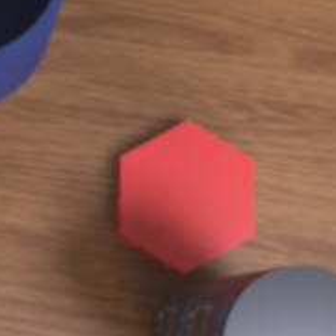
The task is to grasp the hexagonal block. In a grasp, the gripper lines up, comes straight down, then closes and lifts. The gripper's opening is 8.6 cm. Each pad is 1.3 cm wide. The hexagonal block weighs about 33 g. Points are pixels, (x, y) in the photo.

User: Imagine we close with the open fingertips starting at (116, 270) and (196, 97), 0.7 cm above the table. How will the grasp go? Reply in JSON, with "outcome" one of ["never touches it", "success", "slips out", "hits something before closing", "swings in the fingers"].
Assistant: {"outcome": "success"}
